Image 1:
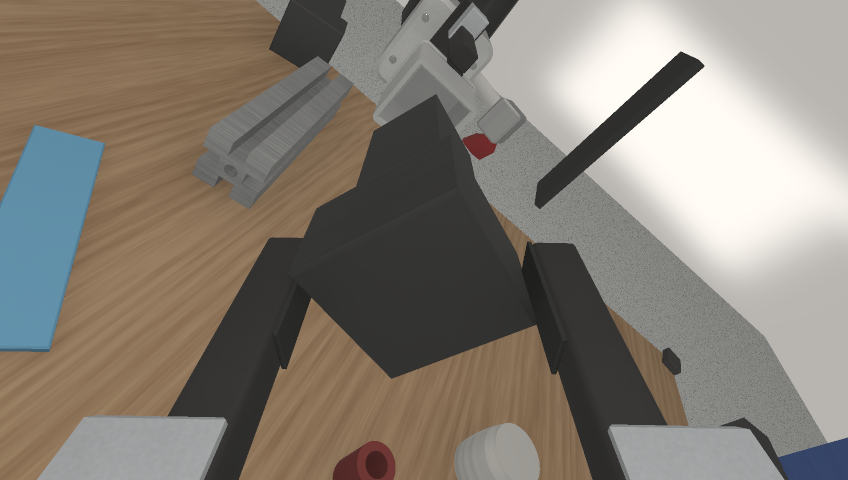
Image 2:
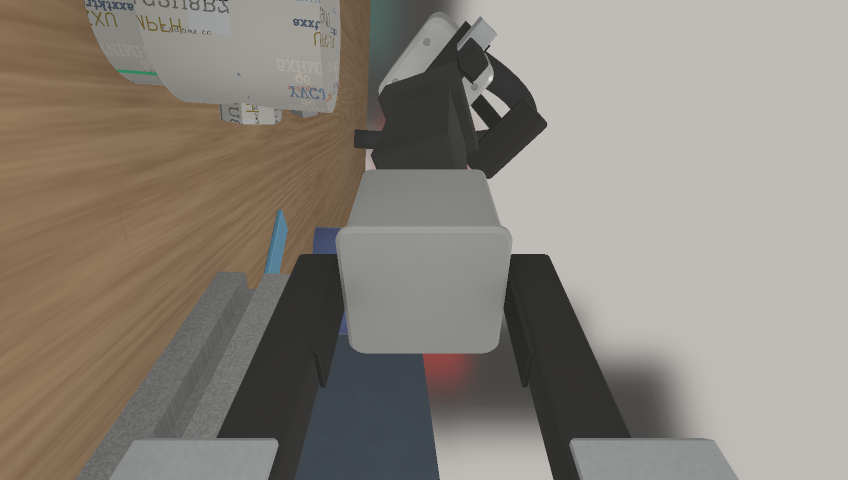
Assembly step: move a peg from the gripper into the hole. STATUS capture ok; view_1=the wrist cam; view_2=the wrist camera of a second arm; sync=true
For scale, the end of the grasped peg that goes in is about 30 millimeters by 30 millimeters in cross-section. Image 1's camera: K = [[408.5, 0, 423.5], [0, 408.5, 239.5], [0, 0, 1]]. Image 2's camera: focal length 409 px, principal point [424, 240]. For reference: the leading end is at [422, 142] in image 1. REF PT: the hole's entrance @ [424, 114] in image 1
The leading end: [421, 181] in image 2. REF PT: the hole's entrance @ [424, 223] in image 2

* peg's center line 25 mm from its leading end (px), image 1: [422, 166]
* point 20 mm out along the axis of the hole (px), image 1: [422, 130]
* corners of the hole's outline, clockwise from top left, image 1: [421, 67], [469, 112], [427, 156], [379, 117]
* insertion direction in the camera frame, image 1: [0.05, -0.59, 0.80]
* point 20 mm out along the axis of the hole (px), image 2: [424, 195]
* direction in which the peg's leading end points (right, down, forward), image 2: [-0.06, 0.54, -0.84]
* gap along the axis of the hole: 28 mm
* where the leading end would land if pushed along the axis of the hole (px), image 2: [421, 218]
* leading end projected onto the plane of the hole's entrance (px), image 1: [425, 118]
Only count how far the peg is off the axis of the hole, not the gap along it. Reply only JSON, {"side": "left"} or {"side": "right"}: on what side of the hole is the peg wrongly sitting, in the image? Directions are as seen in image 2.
{"side": "left"}
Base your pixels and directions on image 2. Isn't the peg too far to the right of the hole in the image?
No
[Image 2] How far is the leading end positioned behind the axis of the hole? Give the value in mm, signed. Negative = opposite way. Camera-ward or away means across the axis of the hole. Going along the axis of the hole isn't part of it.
-2
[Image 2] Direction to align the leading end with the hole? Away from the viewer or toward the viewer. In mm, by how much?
2 mm away
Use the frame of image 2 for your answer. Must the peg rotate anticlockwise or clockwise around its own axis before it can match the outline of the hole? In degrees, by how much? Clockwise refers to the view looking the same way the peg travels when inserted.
18° anticlockwise
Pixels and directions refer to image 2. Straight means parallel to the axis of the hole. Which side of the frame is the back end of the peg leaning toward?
Right
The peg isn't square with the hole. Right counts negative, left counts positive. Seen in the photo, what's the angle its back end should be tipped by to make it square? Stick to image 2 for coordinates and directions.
3°
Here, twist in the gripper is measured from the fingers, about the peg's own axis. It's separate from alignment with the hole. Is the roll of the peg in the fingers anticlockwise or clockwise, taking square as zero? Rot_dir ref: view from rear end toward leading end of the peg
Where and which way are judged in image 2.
anticlockwise
